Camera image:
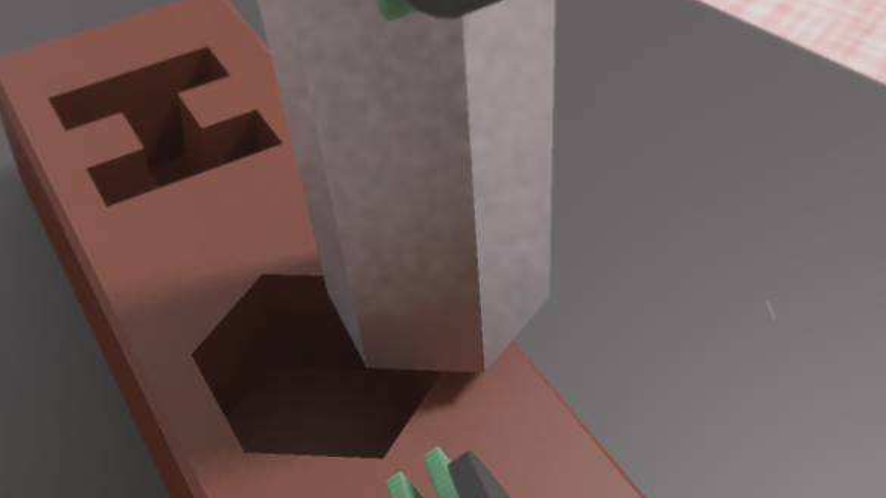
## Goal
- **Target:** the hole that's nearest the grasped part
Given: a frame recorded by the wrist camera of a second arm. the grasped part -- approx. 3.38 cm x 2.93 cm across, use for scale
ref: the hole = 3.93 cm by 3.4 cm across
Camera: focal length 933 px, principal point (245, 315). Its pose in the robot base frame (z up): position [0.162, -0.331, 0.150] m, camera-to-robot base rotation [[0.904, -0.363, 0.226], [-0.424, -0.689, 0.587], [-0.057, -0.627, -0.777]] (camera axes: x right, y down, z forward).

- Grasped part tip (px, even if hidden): (435, 298)
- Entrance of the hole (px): (317, 359)
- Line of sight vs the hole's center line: 36 degrees
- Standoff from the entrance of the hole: 3.1 mm
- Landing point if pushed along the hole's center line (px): (433, 311)
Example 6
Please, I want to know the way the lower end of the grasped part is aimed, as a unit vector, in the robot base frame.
[0.13, -0.12, -0.98]
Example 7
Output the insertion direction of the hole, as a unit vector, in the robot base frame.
[0.00, 0.00, -1.00]
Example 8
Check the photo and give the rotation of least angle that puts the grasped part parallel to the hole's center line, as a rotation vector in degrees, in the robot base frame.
[7, 8, 0]
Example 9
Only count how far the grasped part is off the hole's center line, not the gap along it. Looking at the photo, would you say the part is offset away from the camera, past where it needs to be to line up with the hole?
Yes
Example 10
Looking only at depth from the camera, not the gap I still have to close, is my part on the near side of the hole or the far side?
It's on the far side.
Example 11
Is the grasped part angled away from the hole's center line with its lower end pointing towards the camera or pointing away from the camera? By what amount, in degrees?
1 degree towards
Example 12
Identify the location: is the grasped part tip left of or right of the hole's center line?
Right
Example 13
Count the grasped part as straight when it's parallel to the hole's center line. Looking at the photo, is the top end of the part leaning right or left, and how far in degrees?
Left, 10°
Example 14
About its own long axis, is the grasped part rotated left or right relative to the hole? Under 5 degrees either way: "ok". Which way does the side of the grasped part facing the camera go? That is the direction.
Left
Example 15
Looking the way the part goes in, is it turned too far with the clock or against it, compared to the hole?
With it
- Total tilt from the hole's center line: 10 degrees
